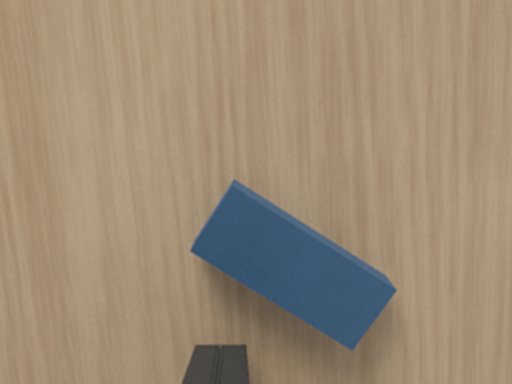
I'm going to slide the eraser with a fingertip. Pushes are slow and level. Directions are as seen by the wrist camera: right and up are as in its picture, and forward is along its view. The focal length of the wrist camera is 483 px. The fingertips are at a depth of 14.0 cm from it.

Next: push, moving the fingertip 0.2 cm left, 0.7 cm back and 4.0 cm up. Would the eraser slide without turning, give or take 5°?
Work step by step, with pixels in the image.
The push goes from (221, 365) to (213, 228).
In the image, it goes mostly up.
The center of mass is at (292, 263).
The push's line passes left of the center of mass.
Pushing up, left of the center of mass, turns it clockwise.
Answer: No
